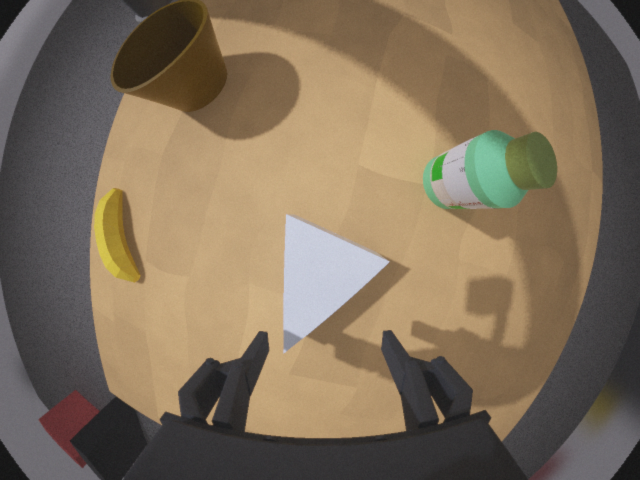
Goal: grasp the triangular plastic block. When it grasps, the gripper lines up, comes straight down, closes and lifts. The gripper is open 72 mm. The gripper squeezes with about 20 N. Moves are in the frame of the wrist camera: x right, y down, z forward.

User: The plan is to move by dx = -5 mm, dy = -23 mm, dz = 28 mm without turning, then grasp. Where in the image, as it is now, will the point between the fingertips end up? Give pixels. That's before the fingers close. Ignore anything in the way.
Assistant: [318, 297]

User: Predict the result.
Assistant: It's held firmly, and lifts cleanly.

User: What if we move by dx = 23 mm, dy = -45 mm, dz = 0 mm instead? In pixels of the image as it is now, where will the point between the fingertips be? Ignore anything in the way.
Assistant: [364, 271]

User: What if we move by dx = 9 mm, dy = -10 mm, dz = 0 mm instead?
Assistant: [340, 328]

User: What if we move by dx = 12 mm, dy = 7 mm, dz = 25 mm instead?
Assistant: [341, 336]

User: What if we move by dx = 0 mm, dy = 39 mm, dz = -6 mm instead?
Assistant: [325, 397]
